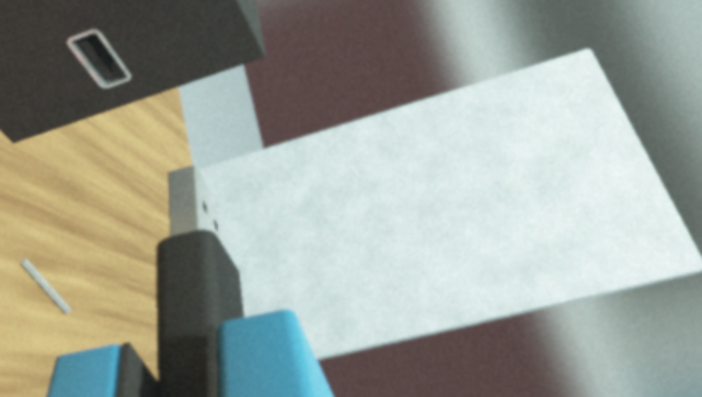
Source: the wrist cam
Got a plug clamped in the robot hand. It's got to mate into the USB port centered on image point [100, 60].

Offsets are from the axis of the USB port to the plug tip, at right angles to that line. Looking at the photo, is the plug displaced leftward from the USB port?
No

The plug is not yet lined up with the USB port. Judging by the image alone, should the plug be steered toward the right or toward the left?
Toward the left

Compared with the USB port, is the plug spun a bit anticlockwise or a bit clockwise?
clockwise
